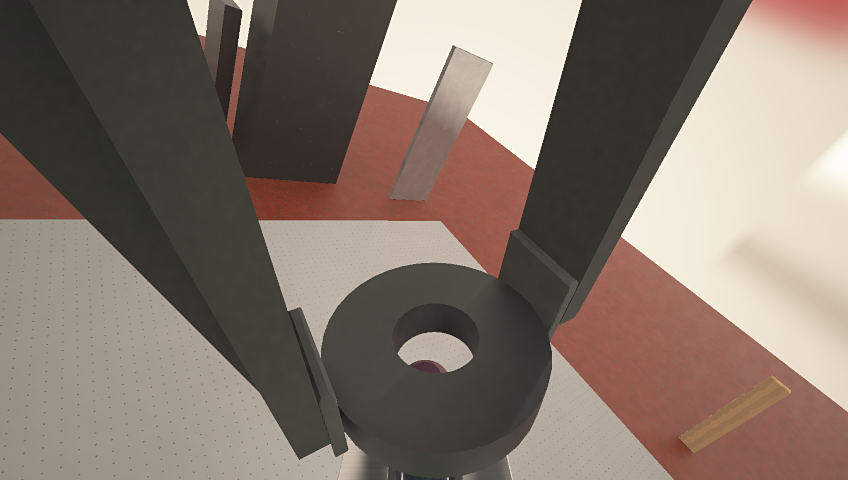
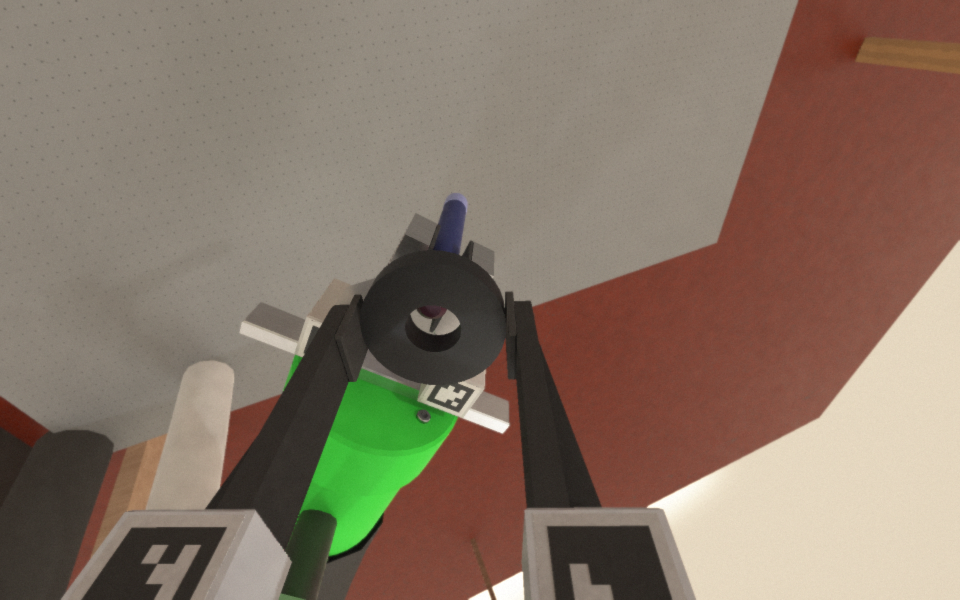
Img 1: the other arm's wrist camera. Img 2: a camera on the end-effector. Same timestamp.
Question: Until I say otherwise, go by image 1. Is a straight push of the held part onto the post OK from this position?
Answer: Yes. It's lined up and straight, so guide it straight on.
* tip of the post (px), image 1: (425, 375)
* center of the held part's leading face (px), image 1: (435, 363)
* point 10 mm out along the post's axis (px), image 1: (425, 335)
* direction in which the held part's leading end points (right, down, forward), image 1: [0.00, 0.79, 0.61]
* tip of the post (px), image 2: (430, 308)
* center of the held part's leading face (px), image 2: (436, 313)
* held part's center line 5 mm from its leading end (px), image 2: (434, 324)
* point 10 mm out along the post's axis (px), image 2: (424, 331)
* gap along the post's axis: 2.1 mm
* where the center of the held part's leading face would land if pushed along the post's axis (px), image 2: (437, 308)
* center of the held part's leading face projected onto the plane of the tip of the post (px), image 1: (434, 371)
